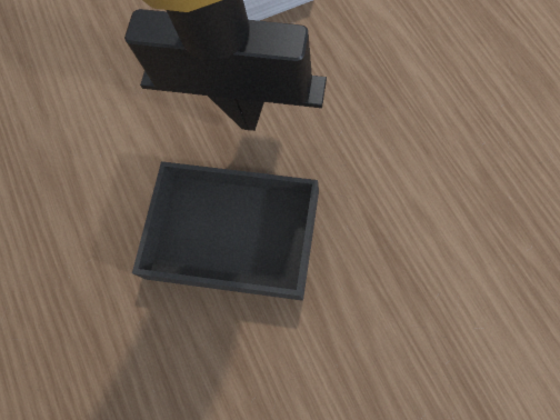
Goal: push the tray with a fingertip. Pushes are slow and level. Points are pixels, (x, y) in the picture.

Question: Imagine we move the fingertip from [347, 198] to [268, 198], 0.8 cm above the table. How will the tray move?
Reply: It slides, and turns counterclockwise by about 15° (seen from above).
